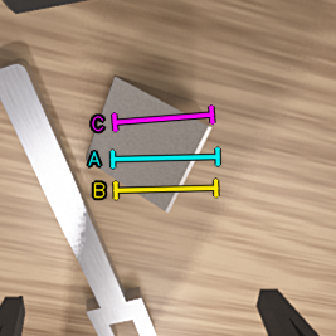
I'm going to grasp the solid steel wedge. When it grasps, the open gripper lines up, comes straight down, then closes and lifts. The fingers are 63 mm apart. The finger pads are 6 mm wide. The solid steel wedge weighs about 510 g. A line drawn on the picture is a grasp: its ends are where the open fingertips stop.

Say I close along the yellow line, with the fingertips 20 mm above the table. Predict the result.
A finger catches its edge, and pushes it aside.
